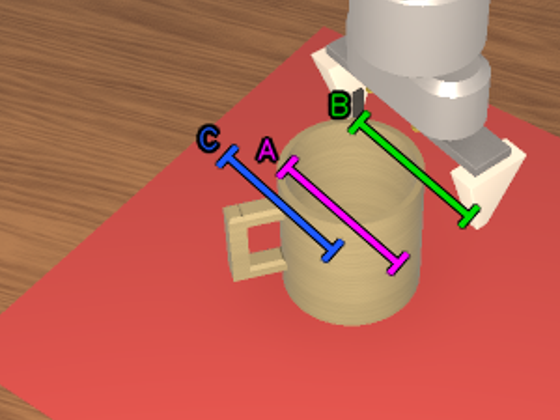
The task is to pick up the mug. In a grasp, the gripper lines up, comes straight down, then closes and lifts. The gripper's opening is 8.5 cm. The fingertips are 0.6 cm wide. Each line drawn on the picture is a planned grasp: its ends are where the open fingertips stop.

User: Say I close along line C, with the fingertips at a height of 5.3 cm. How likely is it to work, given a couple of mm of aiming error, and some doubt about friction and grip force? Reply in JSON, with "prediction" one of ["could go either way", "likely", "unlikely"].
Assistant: {"prediction": "unlikely"}
